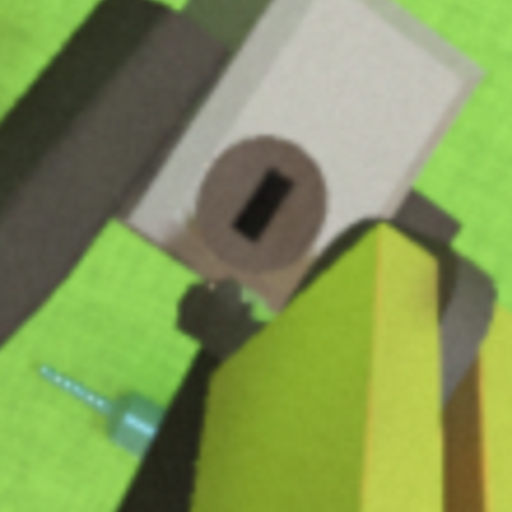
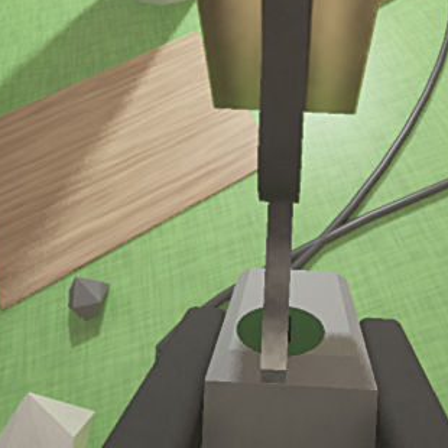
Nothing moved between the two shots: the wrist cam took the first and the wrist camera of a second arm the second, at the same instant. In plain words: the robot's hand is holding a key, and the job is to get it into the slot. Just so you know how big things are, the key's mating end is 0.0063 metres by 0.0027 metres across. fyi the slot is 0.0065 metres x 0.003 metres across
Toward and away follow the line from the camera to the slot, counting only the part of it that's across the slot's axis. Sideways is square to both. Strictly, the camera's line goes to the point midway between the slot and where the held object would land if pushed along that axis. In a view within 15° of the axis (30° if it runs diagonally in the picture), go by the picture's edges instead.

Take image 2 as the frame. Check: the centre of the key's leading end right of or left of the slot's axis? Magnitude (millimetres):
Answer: Left, 0.6 mm

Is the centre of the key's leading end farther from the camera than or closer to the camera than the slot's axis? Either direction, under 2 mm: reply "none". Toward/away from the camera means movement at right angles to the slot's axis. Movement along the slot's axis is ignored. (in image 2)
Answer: Closer

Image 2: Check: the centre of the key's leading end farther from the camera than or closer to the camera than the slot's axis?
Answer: Closer
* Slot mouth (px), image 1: (262, 204)
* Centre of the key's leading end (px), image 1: (196, 299)
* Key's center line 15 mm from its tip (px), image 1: (252, 333)
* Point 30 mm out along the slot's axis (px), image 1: (393, 261)
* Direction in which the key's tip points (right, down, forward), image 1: [-0.37, -0.19, 0.91]
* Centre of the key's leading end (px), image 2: (273, 377)
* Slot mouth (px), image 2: (280, 328)
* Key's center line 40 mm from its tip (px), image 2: (289, 27)
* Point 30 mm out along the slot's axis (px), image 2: (290, 113)
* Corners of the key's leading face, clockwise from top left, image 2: (262, 371), (285, 372), (285, 383), (261, 382)
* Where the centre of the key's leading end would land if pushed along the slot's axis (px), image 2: (273, 378)
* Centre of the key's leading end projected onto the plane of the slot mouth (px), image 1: (195, 299)
